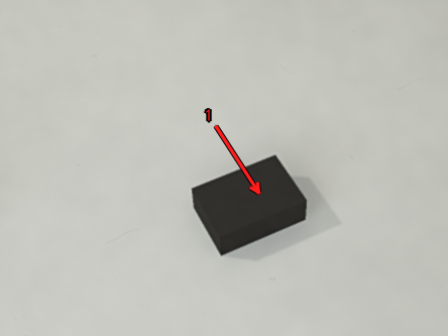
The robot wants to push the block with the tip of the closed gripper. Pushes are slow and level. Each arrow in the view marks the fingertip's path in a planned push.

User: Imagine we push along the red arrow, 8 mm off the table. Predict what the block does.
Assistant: It slides, and turns clockwise by about 40° (seen from above).

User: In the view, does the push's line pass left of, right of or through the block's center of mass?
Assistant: Right of it

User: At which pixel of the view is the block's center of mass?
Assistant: [248, 204]

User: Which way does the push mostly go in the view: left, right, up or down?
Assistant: down
